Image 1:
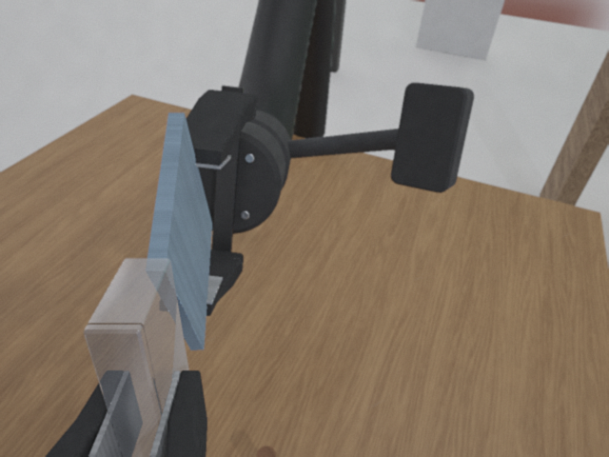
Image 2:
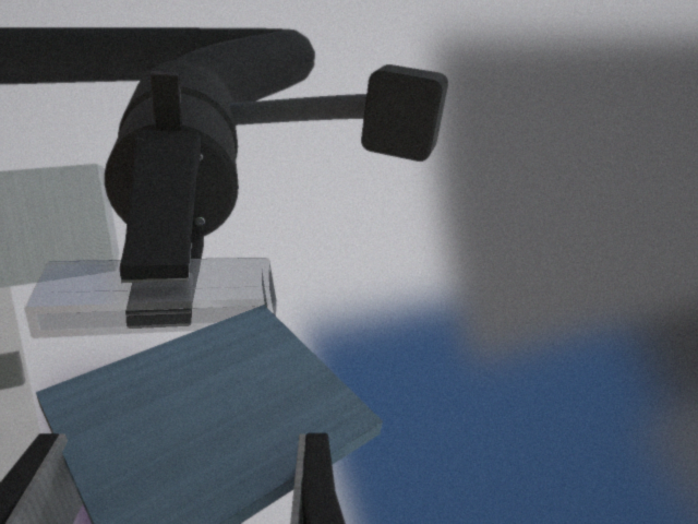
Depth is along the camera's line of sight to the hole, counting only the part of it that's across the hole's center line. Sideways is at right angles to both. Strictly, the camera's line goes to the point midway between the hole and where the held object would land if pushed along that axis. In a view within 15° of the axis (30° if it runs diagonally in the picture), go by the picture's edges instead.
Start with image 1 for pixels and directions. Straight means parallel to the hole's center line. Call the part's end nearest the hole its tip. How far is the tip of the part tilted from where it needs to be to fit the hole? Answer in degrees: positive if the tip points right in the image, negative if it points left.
+12°
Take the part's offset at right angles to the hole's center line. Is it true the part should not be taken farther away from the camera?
No
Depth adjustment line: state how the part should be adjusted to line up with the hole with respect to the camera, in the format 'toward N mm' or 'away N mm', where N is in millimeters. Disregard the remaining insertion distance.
away 3 mm
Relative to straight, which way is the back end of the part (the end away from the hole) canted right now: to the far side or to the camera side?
Camera side
